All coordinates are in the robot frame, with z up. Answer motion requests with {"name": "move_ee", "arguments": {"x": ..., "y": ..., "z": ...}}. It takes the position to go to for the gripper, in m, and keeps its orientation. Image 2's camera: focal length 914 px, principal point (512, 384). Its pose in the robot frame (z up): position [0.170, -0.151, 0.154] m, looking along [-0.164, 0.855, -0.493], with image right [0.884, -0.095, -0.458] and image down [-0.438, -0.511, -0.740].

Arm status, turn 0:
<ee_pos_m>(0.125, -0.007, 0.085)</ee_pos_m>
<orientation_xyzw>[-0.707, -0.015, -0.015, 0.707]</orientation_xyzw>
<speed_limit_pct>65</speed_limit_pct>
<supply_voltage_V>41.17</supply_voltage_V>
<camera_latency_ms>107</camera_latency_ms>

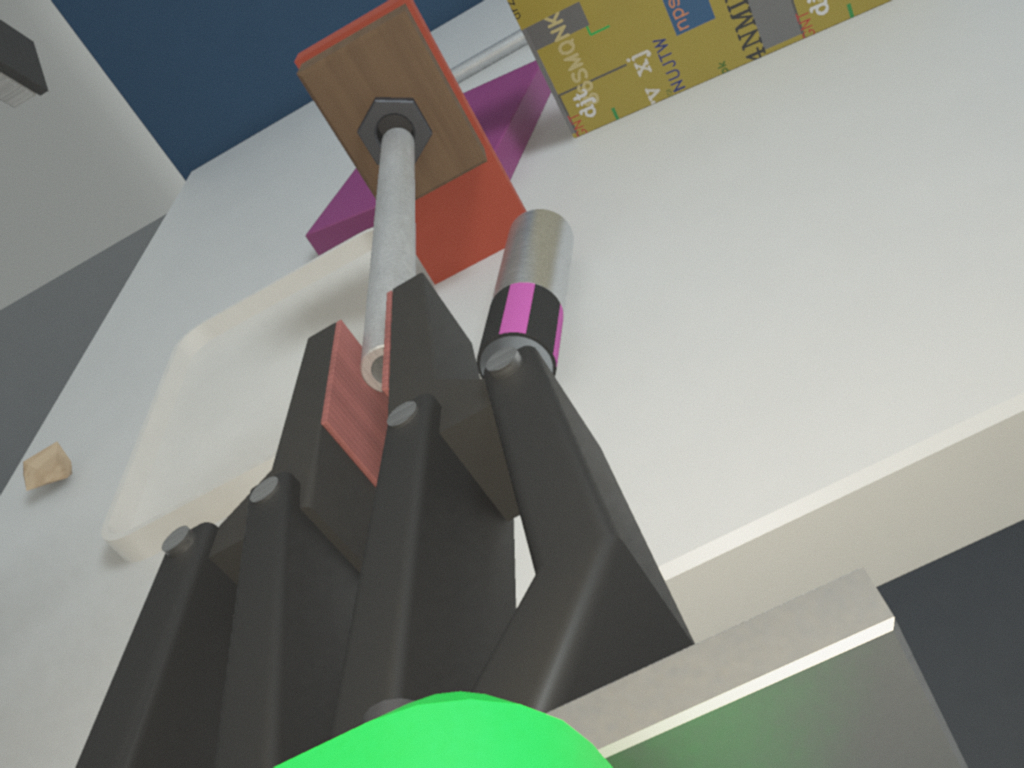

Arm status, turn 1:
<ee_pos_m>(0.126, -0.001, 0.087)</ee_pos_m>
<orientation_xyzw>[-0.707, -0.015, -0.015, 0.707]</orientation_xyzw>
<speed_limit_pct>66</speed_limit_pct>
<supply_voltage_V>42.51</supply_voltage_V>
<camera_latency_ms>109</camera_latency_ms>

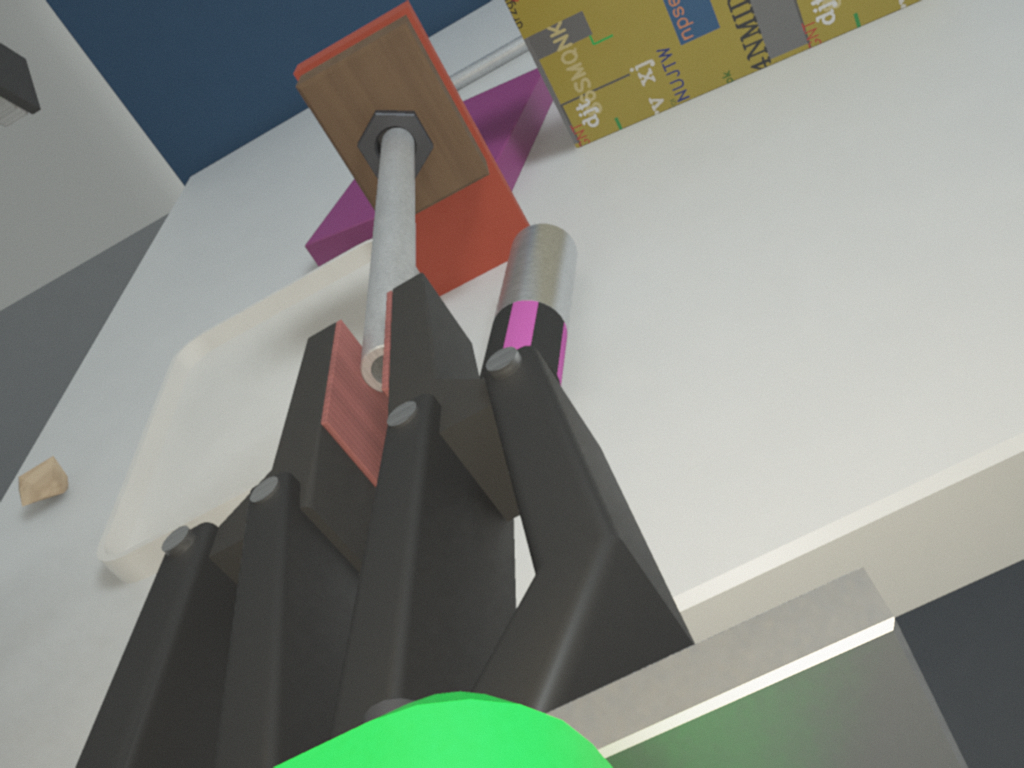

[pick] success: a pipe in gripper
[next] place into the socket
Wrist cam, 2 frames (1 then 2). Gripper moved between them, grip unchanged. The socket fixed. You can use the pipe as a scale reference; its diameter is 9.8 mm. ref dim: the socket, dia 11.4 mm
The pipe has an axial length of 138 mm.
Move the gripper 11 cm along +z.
{"name": "move_ee", "arguments": {"x": 0.126, "y": -0.001, "z": 0.197}}

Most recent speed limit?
66%

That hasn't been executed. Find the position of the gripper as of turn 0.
(0.125, -0.007, 0.085)
